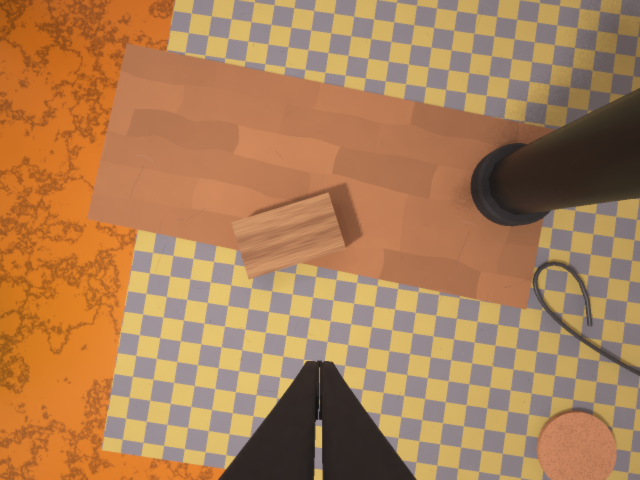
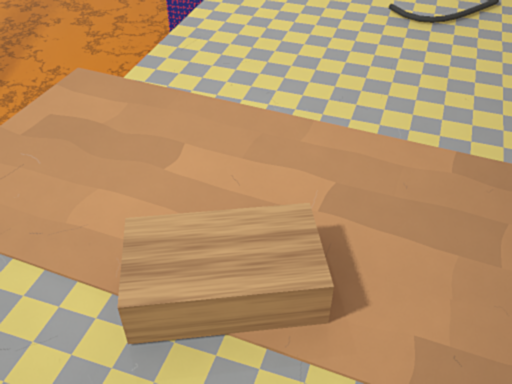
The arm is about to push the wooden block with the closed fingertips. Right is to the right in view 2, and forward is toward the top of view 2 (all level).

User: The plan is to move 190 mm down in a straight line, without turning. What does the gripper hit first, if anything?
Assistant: Nothing
